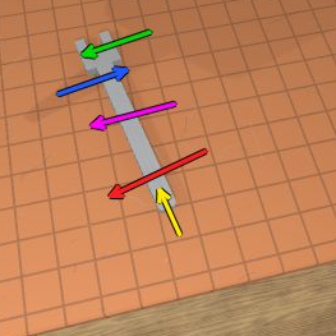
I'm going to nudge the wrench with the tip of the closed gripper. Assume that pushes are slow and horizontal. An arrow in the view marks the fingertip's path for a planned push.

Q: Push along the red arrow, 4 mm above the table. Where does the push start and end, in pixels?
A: From (205, 151) to (111, 195)

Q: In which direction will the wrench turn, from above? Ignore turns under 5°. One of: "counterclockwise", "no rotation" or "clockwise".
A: clockwise
